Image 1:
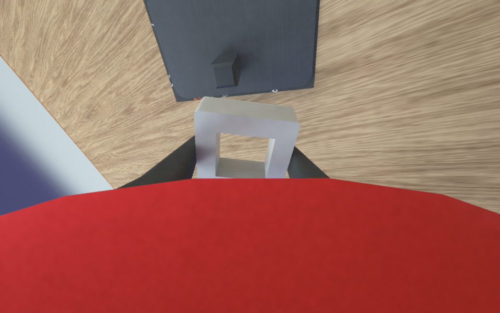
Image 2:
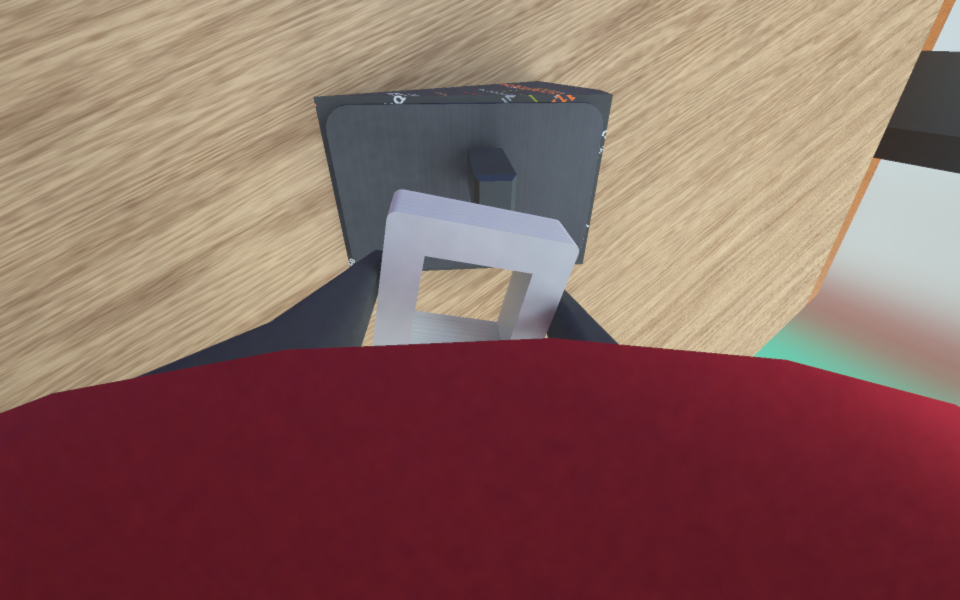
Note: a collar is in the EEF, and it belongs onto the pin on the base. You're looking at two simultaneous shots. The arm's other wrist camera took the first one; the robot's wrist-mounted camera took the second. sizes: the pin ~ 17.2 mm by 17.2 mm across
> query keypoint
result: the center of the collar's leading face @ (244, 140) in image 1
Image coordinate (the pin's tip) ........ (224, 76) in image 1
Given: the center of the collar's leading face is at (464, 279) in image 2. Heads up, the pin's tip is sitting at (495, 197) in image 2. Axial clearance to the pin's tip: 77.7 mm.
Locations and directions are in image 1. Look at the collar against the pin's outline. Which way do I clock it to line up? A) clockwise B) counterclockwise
B
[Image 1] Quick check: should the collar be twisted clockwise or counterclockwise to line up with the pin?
counterclockwise
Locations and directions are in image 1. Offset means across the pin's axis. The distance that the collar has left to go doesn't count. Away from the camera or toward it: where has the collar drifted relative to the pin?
Away from it
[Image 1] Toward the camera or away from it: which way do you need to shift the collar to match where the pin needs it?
Toward
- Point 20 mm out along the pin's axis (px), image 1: (220, 84)
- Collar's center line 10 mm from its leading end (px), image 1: (243, 154)
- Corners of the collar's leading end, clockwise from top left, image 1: (201, 95), (295, 106), (277, 175), (203, 167)
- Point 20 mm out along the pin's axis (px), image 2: (502, 216)
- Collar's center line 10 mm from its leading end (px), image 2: (467, 303)
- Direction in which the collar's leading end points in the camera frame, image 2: [-0.10, -0.54, 0.84]
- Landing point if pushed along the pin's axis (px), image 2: (452, 174)
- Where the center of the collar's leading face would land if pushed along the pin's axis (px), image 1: (249, 87)
